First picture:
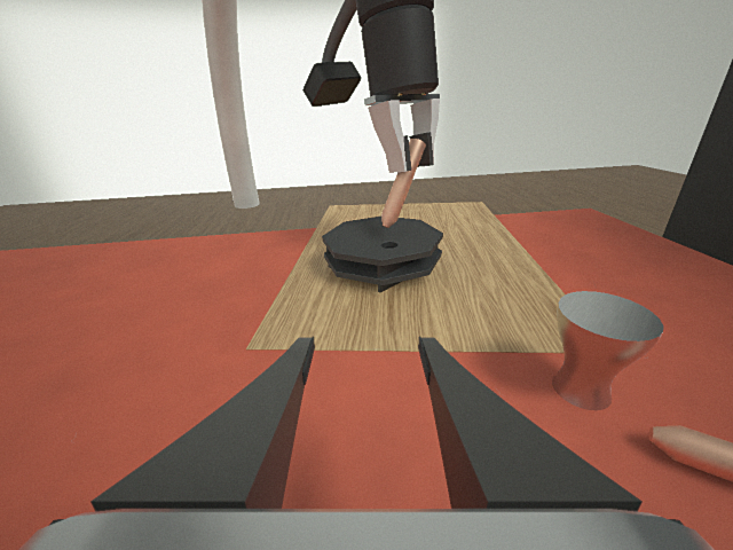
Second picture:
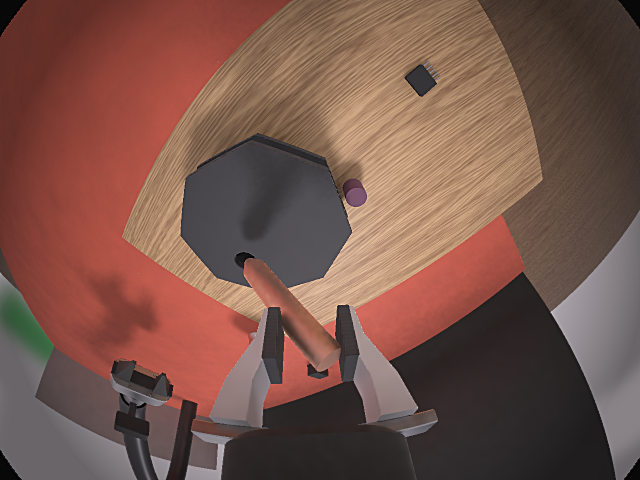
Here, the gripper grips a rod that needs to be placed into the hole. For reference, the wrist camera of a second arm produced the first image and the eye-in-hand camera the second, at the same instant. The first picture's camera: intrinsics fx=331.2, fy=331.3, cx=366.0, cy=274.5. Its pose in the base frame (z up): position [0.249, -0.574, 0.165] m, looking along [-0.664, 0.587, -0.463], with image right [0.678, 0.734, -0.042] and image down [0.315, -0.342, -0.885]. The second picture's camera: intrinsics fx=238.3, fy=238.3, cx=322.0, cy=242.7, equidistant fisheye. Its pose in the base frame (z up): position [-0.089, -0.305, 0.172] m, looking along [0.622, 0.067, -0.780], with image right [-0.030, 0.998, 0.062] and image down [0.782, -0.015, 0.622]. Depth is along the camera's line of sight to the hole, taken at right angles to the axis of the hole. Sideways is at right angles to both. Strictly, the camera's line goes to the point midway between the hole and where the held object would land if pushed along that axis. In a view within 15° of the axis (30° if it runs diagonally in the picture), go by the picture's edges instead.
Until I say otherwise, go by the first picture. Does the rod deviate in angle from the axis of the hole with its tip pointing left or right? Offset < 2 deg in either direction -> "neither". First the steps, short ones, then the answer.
Tip at [385, 227]
50 mm back along its center line: [403, 180]
If it were straight, that would be at [385, 176]
The difference has a component of 18.9 px right
At about 1.02 px/mm, that's 18.9 / 1.02 = 18.5 mm
Its rear end leans asin(18.5 / 50) = 22° that way, so its tip points left
=> left
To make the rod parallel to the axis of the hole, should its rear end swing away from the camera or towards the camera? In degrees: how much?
towards, 28 deg
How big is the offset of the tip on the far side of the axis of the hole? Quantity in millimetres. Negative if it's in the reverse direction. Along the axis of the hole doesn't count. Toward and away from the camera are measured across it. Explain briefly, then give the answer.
The first picture: tip at [385, 227], hole at [389, 244]
The second picture: tip at [248, 262], hole at [245, 261]
Let g be the gap along the axis, d the offset away from the first picture's camera, and s the offset to the right in the first picture
s ≈ -3.3 mm
In the first picture it looks 17.9 mm out along the axis: 0.92 g + 0.38 d = 17.9
In the second picture it looks 0.0 mm out along the axis: 0.7 g - 0.65 d + 0.29 s = 0.0
Solving: g = 13.9 mm, d = 13.5 mm
=> 13.5
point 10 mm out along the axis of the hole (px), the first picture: [389, 235]
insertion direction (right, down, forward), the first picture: [0.04, 0.89, 0.46]
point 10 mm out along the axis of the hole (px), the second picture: [243, 270]
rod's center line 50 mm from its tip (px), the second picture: [285, 308]
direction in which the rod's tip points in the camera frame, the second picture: [-0.62, -0.47, 0.63]
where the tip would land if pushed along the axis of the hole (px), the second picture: [252, 249]
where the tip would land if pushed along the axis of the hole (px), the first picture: [386, 239]
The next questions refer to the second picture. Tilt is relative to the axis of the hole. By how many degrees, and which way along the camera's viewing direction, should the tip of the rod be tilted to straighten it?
16° toward the camera
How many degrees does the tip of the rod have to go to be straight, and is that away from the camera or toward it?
16°, toward the camera
